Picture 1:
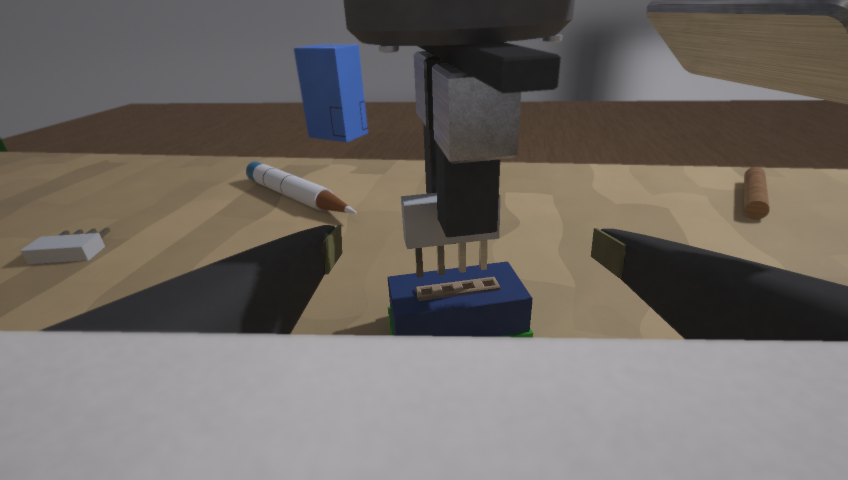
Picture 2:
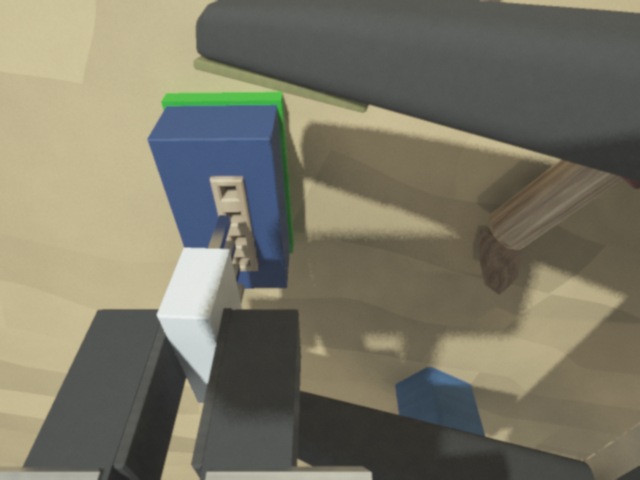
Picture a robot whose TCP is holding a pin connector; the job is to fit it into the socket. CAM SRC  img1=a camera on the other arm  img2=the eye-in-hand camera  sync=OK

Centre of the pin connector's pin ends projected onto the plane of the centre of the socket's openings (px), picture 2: (237, 236)
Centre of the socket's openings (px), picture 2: (236, 230)
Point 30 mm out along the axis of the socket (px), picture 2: (214, 330)
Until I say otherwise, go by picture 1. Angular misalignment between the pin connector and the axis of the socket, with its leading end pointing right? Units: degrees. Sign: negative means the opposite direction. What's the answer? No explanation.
1
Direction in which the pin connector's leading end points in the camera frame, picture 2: [0.05, -0.69, 0.72]
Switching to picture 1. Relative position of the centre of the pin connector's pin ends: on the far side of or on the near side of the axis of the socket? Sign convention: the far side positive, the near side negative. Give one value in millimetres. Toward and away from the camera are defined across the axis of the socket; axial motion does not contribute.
0
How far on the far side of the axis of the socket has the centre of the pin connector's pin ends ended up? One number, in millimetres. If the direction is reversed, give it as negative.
0
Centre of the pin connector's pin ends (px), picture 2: (233, 255)
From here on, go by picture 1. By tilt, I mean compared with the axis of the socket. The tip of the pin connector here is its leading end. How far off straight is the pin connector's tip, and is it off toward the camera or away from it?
3°, toward the camera
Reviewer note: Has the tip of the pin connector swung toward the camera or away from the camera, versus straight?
The tip has swung 3° toward the camera.
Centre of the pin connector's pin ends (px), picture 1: (451, 272)
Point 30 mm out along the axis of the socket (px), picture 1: (457, 214)
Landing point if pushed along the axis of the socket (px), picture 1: (451, 287)
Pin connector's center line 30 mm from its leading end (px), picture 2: (202, 366)
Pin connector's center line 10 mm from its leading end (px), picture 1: (451, 248)
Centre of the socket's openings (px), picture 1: (457, 286)
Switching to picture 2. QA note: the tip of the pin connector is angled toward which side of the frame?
Right
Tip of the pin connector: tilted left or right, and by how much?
Right by 3°
